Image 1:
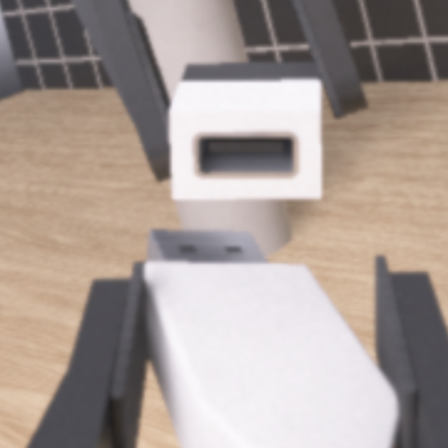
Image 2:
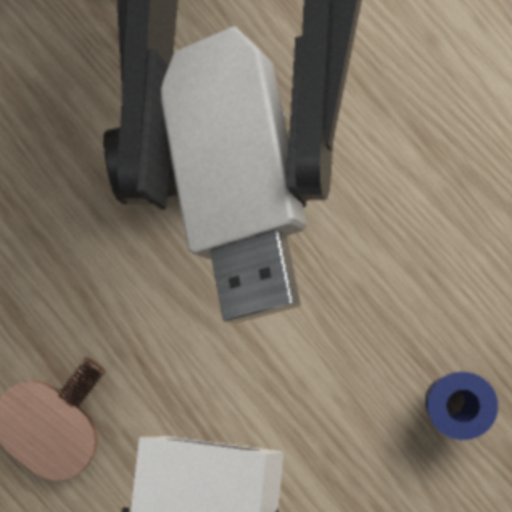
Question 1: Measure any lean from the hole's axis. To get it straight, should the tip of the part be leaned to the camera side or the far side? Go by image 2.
Lean it 5° to the far side.
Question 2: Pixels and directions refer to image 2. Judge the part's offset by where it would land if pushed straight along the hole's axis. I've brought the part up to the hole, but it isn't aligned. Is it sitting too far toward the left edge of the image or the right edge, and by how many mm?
The right edge, 5.4 mm
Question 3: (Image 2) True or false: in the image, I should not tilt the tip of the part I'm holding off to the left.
False
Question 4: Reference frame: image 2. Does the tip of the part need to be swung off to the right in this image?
No.
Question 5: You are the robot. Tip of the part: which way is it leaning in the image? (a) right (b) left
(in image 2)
a
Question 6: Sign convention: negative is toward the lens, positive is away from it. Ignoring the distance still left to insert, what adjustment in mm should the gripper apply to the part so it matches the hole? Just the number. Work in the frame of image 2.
-2.2
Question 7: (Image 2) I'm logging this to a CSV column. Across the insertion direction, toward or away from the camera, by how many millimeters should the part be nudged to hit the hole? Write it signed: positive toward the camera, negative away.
2.2
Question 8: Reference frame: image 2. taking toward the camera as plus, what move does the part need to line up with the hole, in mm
+2.2 mm
